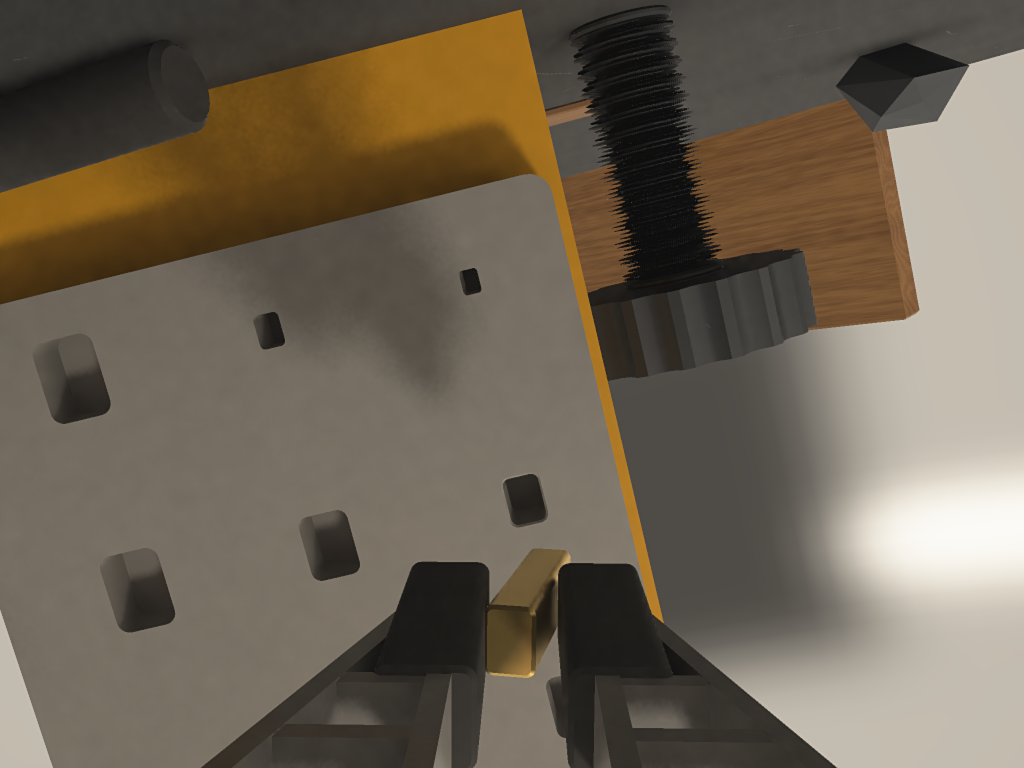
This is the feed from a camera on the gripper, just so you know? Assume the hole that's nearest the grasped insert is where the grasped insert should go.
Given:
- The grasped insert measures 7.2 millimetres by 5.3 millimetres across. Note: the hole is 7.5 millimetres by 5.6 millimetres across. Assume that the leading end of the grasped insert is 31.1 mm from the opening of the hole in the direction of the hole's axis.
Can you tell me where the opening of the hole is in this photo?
[524, 500]

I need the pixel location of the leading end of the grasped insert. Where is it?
[549, 577]

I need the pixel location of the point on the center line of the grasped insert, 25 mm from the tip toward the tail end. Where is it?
[510, 640]

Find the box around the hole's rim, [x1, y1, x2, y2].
[501, 472, 547, 527]

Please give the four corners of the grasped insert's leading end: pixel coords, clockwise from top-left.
[528, 547], [571, 549], [570, 607], [528, 604]

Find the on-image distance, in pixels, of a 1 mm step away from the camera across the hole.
6.3

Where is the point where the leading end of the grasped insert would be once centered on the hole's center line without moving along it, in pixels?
[525, 567]

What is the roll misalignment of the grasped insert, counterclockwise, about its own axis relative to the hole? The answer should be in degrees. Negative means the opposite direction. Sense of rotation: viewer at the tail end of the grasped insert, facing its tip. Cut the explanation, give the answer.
-14

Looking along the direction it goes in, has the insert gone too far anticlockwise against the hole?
No

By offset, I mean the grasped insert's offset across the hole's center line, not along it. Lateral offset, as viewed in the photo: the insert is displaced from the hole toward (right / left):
Right

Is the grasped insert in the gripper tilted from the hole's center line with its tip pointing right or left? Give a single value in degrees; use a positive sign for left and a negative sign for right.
-10

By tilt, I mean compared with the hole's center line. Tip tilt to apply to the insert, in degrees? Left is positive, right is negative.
+10°

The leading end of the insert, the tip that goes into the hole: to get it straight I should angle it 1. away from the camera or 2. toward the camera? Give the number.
2

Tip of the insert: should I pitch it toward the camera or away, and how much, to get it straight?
Toward, 6°

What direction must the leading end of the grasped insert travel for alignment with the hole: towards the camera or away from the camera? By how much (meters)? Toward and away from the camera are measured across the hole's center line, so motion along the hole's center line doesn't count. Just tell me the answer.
towards, 0.0014 m

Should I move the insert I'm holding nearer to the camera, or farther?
I should move it nearer.
